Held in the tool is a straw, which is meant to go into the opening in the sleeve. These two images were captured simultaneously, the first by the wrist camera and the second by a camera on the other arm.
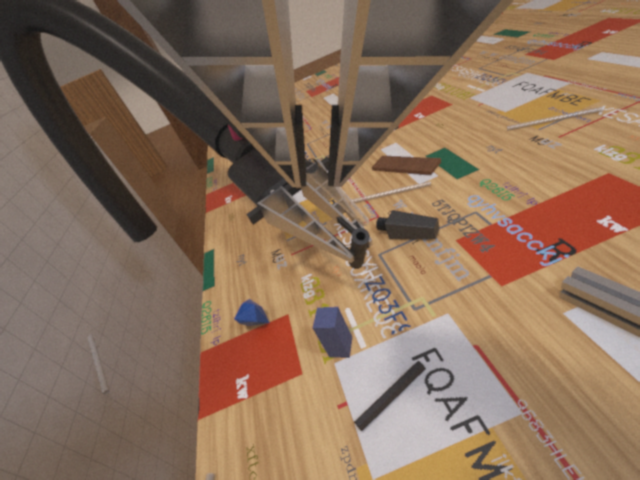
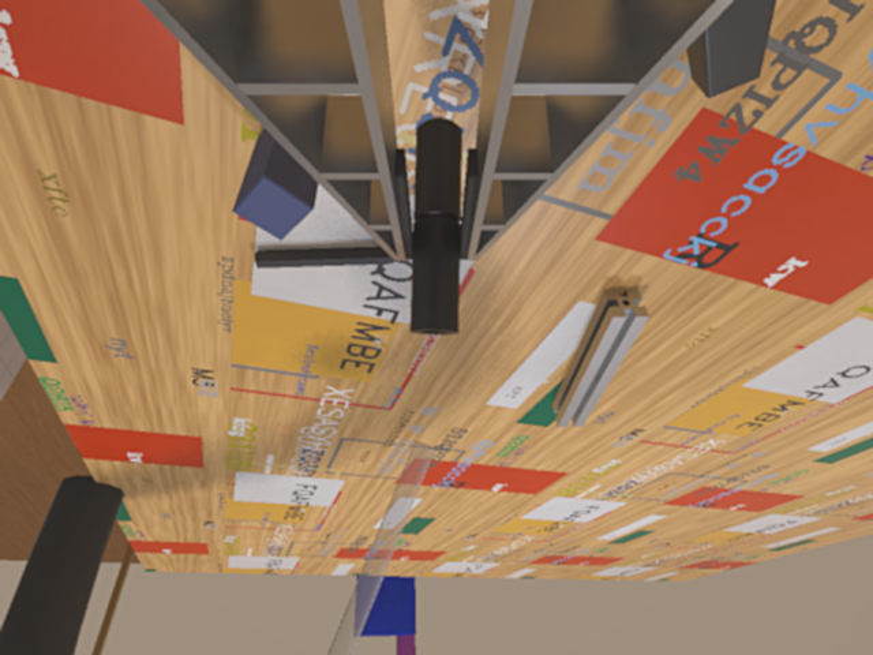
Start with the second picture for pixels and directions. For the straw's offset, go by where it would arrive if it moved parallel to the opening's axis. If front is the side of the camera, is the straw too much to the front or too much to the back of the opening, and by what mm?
Too much to the back, 2.6 mm.

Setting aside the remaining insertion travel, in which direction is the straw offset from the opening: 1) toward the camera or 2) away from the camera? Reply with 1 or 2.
2

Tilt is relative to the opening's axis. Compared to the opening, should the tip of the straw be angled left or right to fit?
Left.

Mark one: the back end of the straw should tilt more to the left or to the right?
right

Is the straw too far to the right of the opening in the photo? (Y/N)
N

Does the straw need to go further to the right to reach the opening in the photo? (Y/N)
Y
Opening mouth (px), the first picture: [360, 236]
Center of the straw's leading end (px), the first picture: [364, 221]
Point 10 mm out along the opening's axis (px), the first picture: [361, 230]
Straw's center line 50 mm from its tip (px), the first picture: [347, 203]
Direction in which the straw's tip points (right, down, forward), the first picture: [0.31, 0.14, 0.94]
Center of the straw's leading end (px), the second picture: [424, 445]
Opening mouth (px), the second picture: [434, 332]
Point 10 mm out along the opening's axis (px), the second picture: [433, 368]
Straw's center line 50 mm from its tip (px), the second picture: [352, 623]
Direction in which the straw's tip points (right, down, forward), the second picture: [0.38, -0.92, 0.10]
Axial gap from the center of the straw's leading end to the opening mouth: 31.1 mm
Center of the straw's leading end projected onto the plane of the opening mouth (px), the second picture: [427, 333]
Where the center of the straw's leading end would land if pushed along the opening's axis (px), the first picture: [361, 239]
